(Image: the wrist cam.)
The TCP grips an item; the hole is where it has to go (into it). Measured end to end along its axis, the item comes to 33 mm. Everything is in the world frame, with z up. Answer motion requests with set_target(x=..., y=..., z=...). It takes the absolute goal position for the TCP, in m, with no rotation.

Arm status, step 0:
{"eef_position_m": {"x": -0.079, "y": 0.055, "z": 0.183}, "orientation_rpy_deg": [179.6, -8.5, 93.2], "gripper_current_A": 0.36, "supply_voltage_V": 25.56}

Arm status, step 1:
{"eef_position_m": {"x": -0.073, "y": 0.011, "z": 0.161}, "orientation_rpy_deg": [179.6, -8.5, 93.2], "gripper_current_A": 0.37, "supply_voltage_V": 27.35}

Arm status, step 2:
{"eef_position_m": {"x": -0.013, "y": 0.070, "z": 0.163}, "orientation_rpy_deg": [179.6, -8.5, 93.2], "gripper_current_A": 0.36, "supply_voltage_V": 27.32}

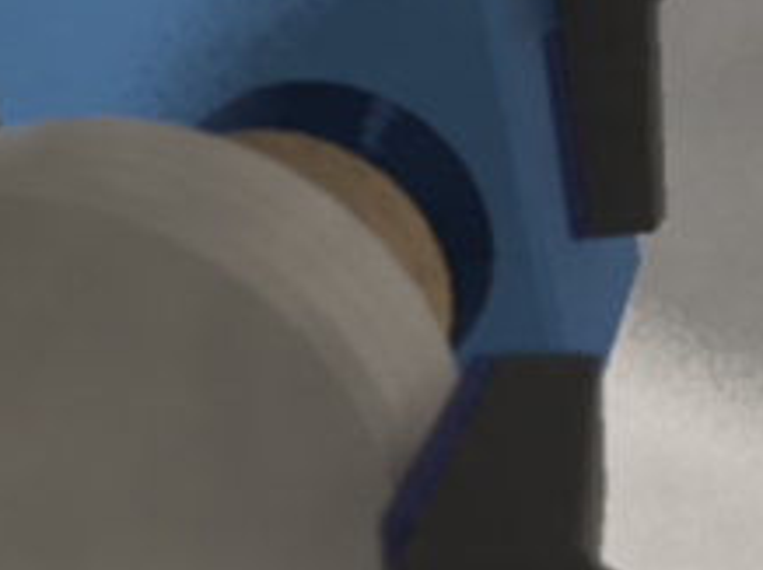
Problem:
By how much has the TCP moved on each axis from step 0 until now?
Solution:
{"x": 0.066, "y": 0.015, "z": -0.020}
